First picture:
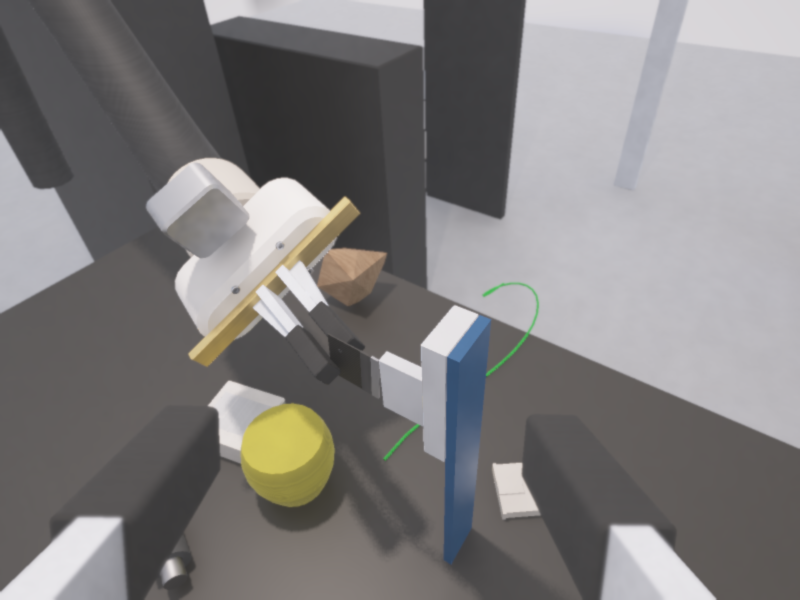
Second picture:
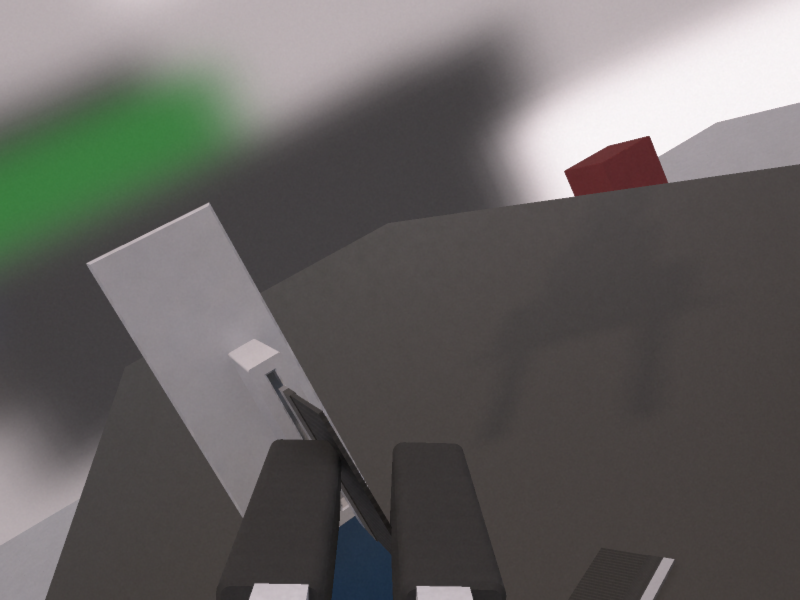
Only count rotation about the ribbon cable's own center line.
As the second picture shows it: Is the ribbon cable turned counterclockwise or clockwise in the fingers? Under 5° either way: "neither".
counterclockwise

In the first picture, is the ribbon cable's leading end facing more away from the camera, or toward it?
toward

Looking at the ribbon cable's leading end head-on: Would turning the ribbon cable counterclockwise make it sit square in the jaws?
yes

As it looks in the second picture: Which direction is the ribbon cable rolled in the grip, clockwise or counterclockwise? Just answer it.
counterclockwise
